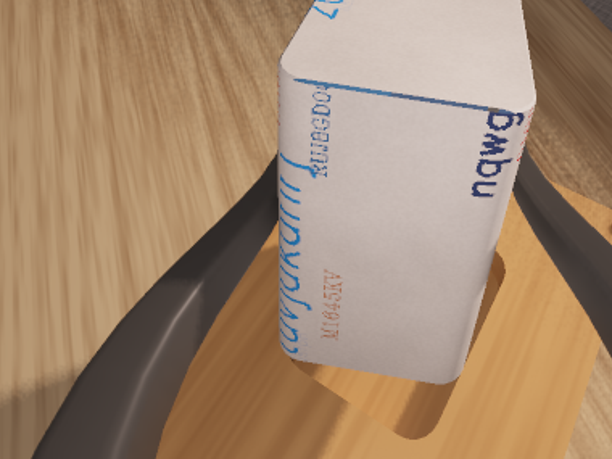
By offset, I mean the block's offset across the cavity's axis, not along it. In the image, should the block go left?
No
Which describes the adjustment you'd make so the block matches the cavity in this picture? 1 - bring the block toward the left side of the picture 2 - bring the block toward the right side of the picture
2
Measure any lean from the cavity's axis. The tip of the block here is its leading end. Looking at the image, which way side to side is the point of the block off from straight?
Left
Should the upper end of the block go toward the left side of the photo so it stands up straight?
Yes
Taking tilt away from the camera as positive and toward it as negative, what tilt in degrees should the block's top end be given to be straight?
-17°
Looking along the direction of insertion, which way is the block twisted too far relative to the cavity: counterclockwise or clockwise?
counterclockwise
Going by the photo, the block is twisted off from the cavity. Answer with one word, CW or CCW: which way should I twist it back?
CW
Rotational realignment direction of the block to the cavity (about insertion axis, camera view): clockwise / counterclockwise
clockwise
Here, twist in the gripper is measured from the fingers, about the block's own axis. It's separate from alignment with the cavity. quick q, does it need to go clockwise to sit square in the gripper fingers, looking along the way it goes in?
no
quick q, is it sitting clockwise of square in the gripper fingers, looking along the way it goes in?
yes
